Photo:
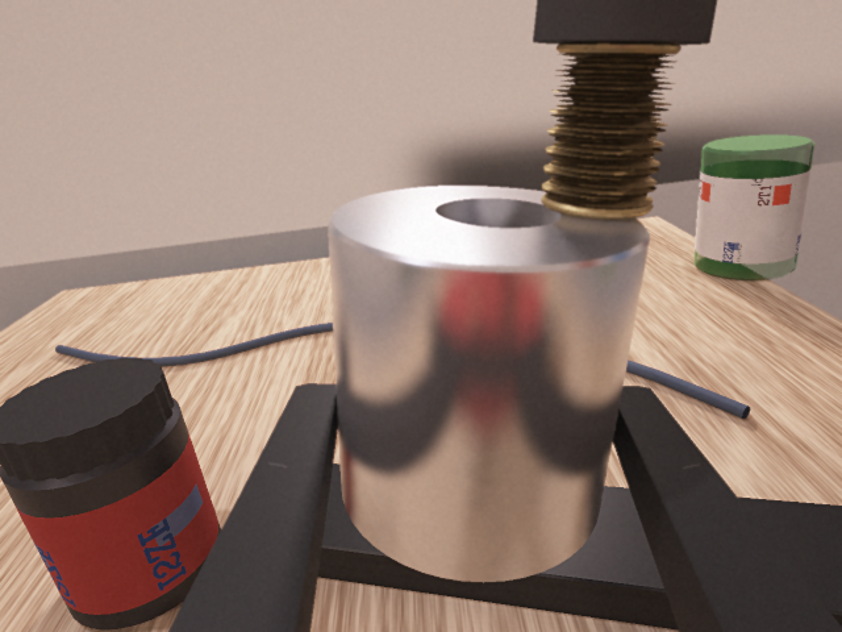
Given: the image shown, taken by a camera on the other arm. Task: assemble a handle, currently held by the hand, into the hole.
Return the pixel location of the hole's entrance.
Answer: (497, 211)
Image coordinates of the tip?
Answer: (594, 206)
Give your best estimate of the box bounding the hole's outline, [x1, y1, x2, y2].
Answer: [434, 198, 561, 228]
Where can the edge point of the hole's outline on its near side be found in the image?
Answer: (490, 227)
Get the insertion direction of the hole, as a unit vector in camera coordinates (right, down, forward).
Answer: [-0.02, 0.91, 0.41]
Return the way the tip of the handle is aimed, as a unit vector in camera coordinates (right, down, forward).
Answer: [-0.02, 0.91, 0.40]
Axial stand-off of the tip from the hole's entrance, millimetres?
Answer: 0.2 mm
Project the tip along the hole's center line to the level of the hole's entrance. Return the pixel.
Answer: (594, 208)
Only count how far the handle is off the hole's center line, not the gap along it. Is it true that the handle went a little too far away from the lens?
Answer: Yes
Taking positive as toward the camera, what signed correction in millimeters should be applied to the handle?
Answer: +6.3 mm
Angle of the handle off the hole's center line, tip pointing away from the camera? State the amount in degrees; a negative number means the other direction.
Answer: 0
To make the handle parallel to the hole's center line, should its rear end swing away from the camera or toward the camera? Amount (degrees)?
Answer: 0°
